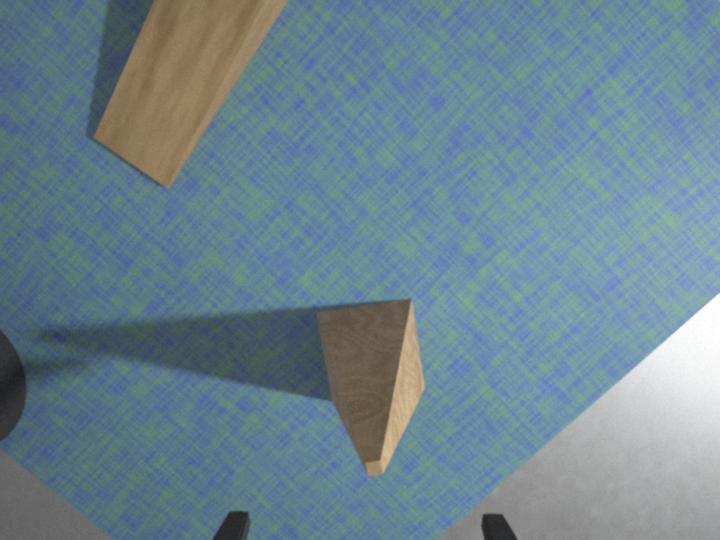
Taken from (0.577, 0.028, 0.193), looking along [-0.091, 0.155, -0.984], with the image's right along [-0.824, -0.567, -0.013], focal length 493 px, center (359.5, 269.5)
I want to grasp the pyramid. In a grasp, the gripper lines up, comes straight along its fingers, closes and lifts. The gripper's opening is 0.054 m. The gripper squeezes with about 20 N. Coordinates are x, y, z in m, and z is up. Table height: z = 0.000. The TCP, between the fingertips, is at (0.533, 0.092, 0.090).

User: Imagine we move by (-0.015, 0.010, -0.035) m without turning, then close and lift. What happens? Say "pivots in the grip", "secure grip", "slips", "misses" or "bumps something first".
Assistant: misses
